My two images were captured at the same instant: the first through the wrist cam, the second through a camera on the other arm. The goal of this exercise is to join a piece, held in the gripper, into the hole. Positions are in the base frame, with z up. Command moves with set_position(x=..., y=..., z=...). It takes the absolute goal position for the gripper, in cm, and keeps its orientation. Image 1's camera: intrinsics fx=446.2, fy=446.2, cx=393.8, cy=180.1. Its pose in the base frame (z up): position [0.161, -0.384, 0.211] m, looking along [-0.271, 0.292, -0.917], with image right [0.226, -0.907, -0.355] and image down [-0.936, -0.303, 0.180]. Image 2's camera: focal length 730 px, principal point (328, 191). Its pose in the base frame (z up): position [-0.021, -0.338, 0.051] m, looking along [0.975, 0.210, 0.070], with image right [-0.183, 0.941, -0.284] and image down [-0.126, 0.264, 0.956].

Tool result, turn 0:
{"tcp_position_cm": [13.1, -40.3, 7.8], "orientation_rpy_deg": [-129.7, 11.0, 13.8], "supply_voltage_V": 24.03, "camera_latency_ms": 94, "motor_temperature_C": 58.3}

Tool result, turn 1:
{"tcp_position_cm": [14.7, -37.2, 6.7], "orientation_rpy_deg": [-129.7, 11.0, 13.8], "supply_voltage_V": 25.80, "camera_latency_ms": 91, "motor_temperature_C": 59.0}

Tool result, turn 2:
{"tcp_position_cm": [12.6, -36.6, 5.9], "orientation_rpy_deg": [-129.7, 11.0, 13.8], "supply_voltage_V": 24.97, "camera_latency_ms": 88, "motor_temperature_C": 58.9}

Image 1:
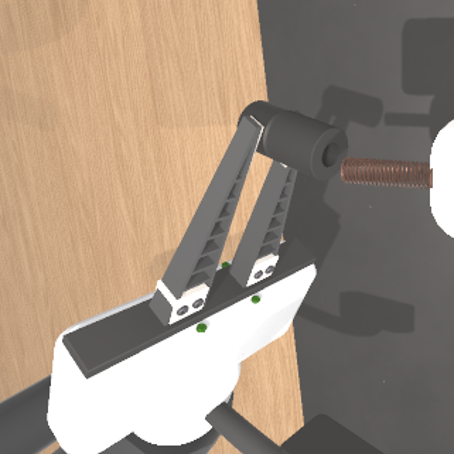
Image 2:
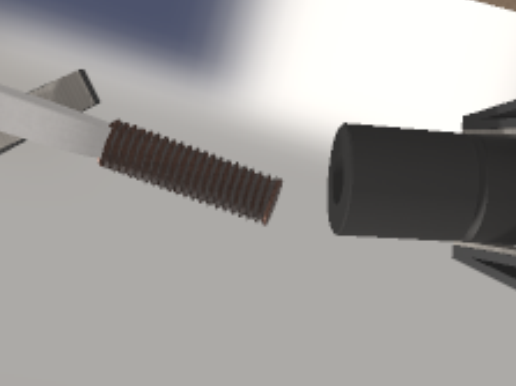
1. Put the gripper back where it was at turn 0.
set_position(x=13.1, y=-40.3, z=7.8)

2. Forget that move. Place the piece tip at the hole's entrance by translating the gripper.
set_position(x=12.8, y=-35.5, z=5.1)

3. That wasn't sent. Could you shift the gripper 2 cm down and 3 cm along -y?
set_position(x=12.6, y=-39.6, z=3.9)
